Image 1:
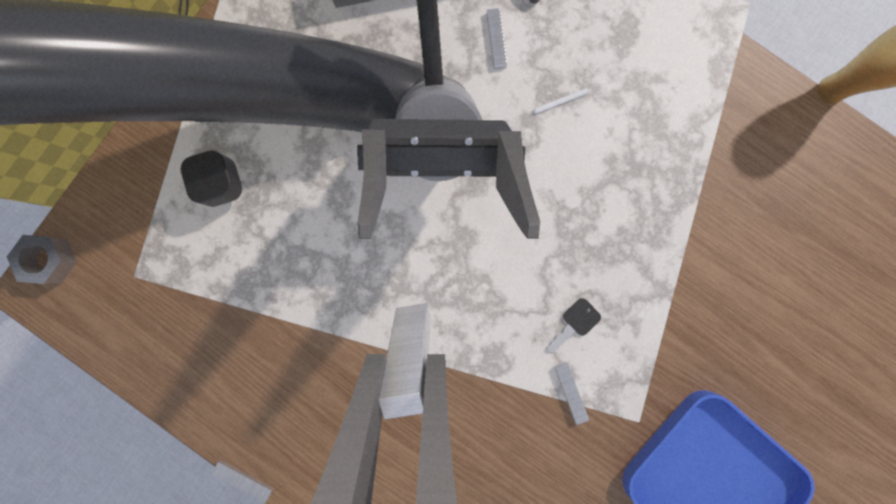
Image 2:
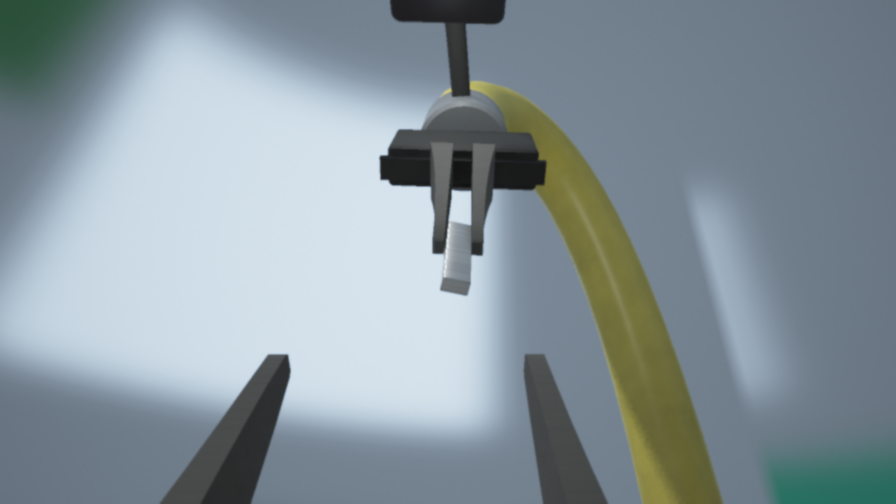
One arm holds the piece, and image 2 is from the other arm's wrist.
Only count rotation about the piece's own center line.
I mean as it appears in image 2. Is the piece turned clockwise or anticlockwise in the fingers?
Clockwise
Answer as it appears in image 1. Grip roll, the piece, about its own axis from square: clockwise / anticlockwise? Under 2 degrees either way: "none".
Anticlockwise
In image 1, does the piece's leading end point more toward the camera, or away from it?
Away
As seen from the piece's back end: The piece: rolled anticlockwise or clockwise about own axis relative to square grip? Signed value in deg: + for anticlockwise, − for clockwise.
11
